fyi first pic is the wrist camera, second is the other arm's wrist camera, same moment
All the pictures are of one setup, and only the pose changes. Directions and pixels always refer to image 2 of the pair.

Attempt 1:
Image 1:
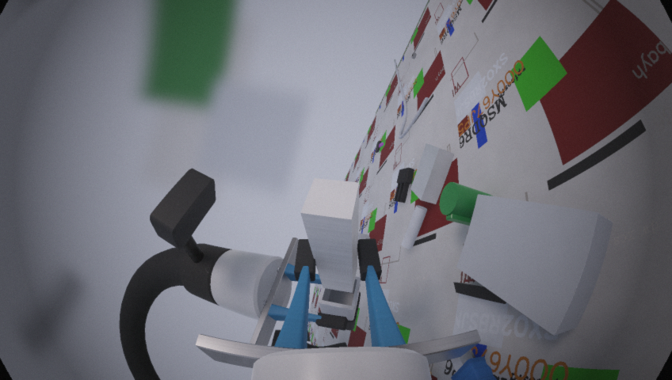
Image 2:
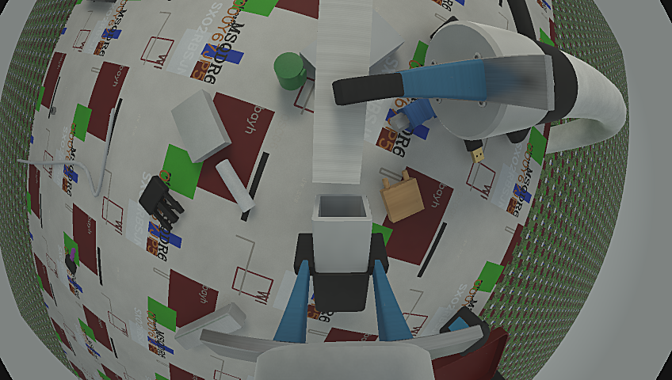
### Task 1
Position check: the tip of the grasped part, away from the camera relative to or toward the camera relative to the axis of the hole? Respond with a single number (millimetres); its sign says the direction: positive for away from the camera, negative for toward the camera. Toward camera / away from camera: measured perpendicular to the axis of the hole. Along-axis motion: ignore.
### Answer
0.1
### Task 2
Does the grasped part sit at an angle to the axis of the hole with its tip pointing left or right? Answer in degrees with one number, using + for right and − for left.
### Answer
-3
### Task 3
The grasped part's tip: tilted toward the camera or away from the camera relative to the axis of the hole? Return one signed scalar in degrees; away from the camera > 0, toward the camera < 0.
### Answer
1
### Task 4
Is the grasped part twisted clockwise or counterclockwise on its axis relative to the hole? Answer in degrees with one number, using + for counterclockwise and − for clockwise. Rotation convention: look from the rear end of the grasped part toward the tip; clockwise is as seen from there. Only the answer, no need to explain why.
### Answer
1
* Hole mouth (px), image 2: (341, 205)
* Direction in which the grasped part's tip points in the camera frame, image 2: [-0.05, 0.91, 0.41]

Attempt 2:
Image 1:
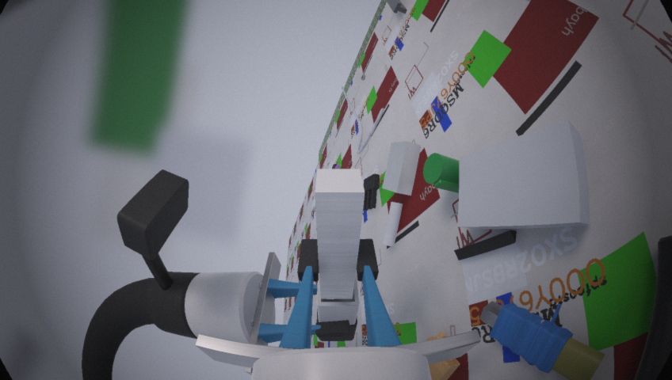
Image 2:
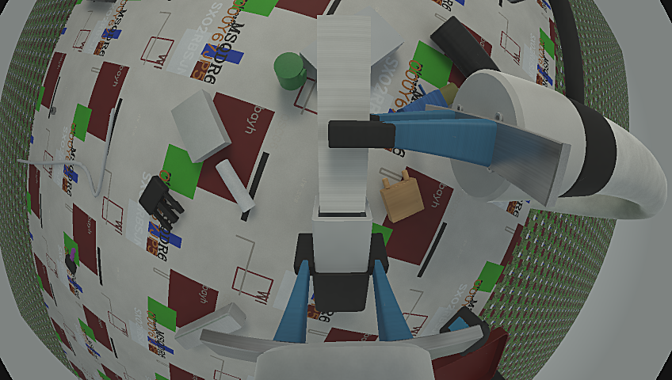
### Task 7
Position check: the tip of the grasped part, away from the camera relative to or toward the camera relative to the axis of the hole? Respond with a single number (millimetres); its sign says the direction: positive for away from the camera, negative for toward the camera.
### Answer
-0.9
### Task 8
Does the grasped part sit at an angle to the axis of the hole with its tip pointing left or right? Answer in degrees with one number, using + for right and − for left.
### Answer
0
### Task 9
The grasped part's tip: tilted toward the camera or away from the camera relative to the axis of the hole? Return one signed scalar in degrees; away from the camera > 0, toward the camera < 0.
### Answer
0
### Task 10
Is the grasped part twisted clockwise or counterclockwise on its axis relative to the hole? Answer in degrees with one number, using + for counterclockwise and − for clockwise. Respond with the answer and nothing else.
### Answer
0
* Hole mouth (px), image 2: (341, 205)
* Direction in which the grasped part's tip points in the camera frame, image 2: [0.00, 0.92, 0.40]

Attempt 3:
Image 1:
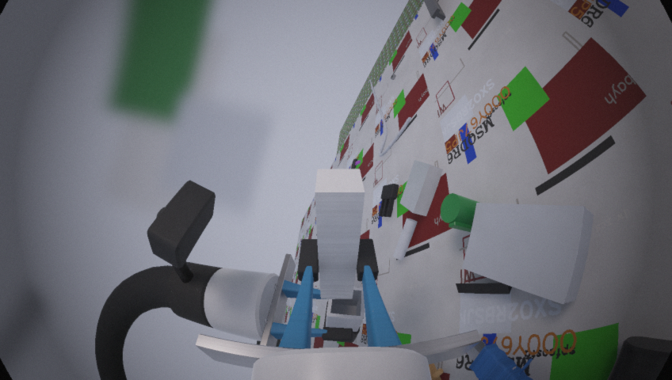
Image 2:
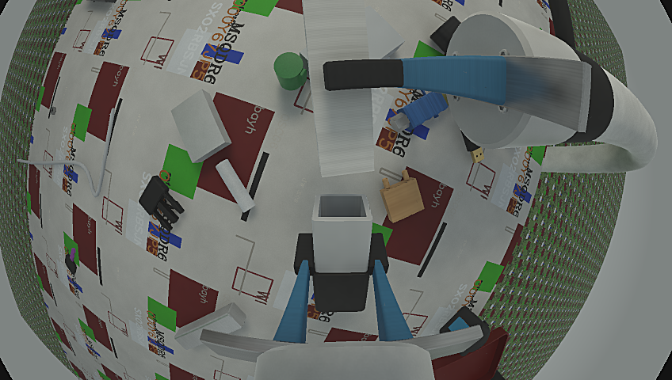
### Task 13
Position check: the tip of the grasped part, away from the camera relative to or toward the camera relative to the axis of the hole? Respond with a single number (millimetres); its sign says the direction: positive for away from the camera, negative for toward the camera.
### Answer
-8.9
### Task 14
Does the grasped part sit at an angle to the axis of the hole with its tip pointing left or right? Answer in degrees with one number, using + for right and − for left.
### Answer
5
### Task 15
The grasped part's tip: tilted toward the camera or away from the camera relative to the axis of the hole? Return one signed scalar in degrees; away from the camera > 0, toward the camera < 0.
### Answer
3
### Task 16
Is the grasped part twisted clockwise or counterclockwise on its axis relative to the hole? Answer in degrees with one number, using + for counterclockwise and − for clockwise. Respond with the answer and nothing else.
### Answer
7
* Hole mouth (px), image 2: (341, 205)
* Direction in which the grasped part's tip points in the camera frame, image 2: [0.09, 0.89, 0.44]

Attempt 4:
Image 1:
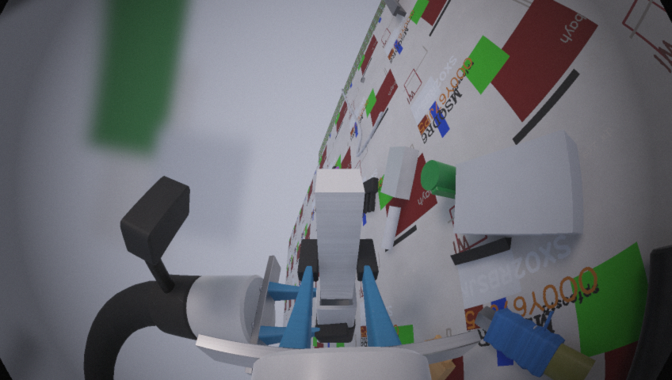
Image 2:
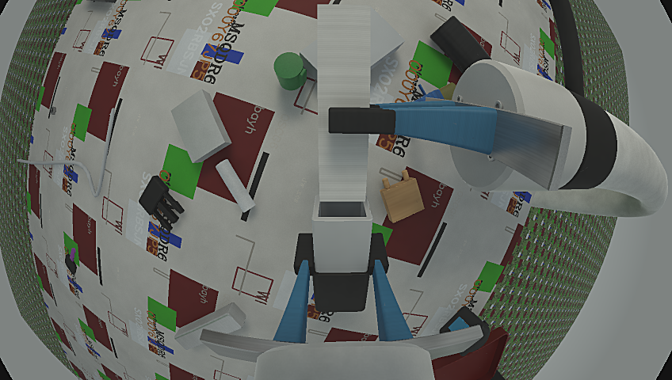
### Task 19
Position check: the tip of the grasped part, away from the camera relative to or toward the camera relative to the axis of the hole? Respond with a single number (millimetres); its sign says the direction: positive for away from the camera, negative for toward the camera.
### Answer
0.0
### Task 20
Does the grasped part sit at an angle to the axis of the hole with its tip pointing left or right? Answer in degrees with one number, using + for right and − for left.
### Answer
0
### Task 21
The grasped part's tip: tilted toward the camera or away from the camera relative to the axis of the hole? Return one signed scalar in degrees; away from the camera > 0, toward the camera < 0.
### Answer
0
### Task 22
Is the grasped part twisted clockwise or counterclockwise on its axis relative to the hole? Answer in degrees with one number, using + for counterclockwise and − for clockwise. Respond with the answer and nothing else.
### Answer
0
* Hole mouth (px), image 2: (341, 205)
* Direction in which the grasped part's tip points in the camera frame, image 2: [0.00, 0.92, 0.39]
